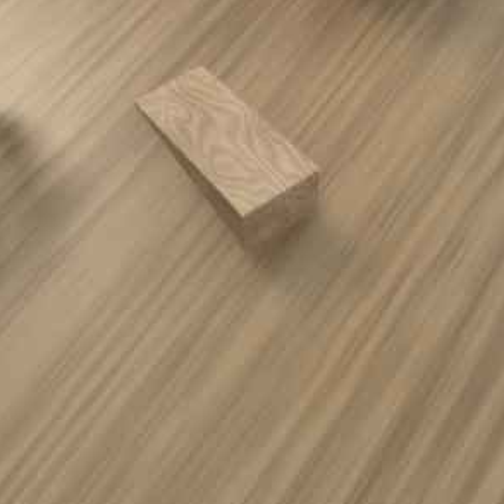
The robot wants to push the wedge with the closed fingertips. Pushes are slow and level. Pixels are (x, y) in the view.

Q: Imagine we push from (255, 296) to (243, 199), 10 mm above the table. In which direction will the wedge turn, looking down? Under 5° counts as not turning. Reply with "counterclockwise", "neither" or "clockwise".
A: neither
